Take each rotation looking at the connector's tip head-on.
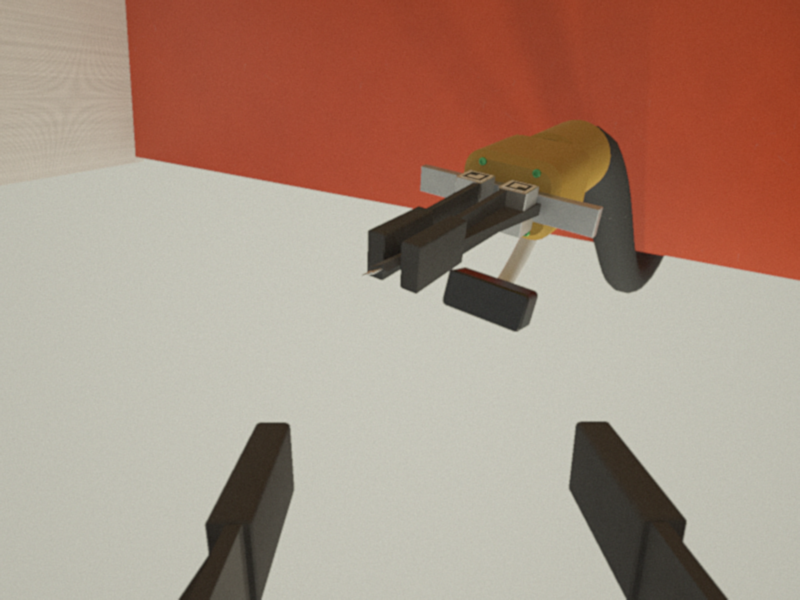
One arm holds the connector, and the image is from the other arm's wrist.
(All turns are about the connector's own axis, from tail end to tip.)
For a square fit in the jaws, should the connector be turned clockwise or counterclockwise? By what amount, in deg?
Clockwise, 28 degrees
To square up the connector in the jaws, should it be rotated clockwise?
Yes
